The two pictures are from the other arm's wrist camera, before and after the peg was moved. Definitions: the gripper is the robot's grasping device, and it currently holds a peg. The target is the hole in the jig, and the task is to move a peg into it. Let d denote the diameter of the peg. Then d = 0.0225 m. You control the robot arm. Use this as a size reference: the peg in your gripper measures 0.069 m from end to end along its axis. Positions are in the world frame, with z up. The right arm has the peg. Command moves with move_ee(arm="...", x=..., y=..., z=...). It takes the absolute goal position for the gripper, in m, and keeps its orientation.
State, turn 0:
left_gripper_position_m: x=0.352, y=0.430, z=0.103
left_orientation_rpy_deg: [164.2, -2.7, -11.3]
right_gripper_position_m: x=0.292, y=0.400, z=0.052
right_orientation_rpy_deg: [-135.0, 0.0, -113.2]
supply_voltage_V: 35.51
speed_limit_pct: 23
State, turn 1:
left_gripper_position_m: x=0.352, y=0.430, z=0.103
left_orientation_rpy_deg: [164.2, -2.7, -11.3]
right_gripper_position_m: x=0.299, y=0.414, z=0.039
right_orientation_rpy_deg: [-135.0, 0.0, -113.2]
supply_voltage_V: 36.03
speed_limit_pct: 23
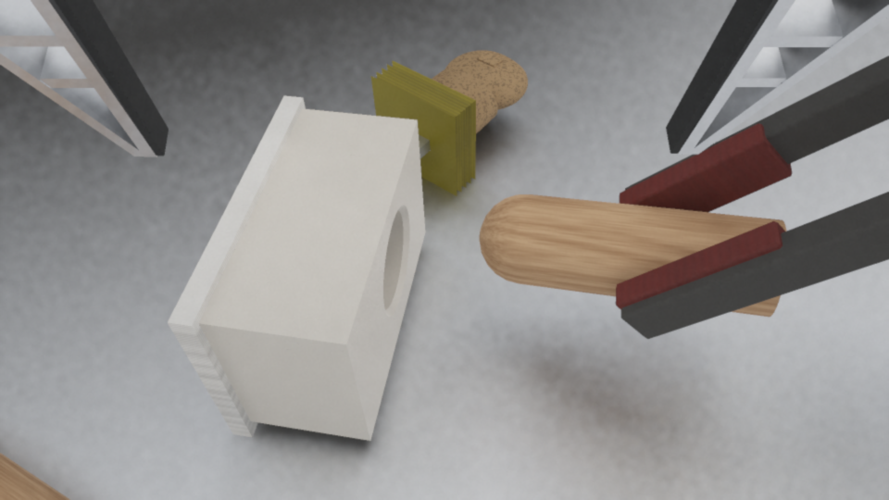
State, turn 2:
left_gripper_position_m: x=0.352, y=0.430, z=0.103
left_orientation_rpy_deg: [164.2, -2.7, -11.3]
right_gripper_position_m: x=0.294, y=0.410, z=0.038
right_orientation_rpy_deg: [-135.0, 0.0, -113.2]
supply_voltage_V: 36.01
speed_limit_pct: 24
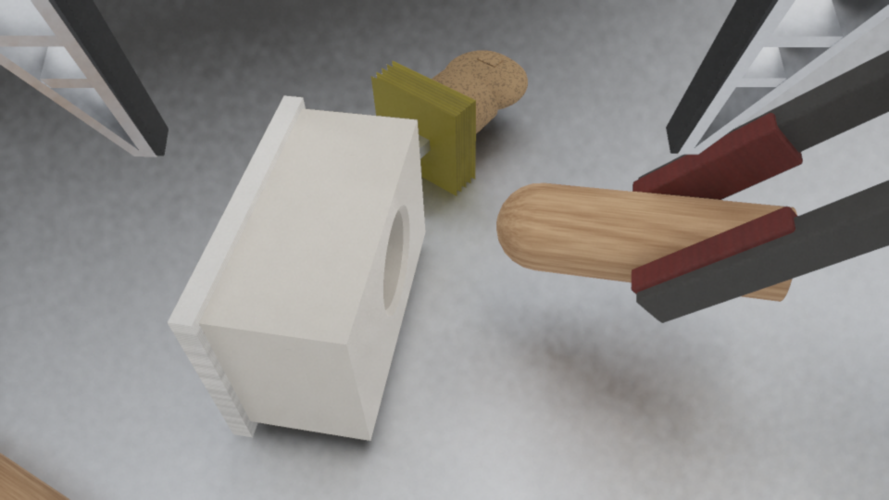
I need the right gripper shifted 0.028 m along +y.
move_ee(arm="right", x=0.294, y=0.438, z=0.038)
